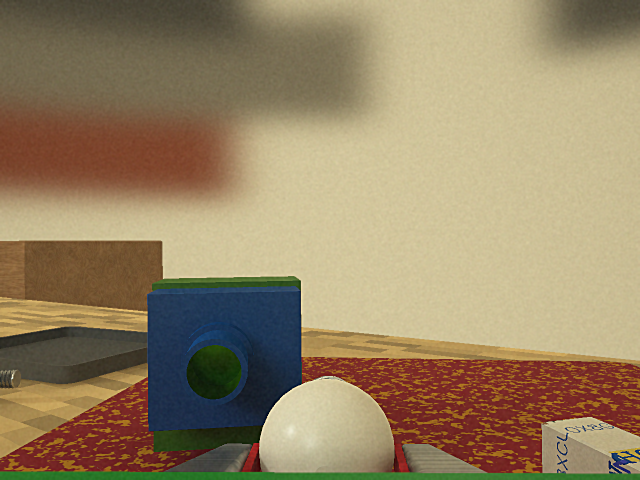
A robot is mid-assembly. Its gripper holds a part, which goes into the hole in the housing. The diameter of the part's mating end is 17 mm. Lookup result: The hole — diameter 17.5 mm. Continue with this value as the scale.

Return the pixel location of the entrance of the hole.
(214,372)
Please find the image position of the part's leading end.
(329,403)
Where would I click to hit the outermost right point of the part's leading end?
(355,403)
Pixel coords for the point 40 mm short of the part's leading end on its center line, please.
(326,454)
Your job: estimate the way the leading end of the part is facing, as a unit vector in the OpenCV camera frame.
[0.03, 0.01, 1.00]
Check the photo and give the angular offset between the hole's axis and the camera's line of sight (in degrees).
13 deg
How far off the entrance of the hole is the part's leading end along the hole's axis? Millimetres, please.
Unclear when looking along the axis: roughly 11 to 30 mm. A look from the side would settle it.
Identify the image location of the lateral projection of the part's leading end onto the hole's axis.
(210,386)
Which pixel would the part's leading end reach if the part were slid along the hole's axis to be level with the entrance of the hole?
(321,387)
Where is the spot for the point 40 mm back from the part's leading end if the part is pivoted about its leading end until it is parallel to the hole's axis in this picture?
(355,454)
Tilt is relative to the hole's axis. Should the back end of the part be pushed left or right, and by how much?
Right, 9°
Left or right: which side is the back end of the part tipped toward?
Left
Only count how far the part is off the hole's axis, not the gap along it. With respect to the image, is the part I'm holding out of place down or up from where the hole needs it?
down
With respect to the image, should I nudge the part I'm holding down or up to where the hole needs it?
up
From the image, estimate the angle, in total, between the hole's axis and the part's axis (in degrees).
9 deg
